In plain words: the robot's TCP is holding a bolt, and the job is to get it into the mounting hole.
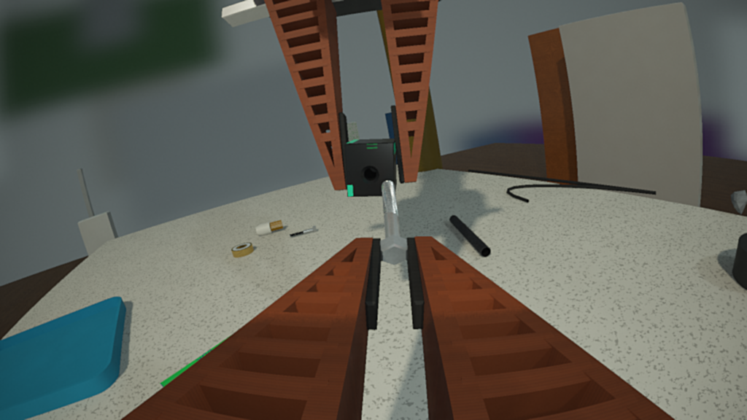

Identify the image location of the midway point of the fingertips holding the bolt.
(393, 248)

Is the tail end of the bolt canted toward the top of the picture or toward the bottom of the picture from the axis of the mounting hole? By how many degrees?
down, 21°

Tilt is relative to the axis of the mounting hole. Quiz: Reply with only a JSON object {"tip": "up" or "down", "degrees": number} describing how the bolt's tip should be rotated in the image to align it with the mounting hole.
{"tip": "down", "degrees": 21}

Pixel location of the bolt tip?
(388, 185)

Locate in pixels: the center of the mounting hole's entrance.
(369, 174)

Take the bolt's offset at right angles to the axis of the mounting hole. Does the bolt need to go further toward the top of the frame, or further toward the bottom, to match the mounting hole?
Further toward the top

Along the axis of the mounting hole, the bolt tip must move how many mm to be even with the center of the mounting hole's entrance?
Hard to tell from nearly end-on: roughly 0 to 9 mm. A side view would settle it.

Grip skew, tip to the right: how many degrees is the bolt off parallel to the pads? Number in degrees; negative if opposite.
-3

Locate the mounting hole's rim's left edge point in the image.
(363, 174)

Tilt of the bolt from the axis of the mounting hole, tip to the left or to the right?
left

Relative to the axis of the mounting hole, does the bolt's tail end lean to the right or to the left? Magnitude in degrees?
right, 6°

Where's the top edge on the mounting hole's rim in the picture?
(369, 168)

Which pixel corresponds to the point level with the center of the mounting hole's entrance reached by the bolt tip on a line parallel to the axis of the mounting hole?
(389, 181)

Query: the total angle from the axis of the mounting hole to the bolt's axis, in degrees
22°
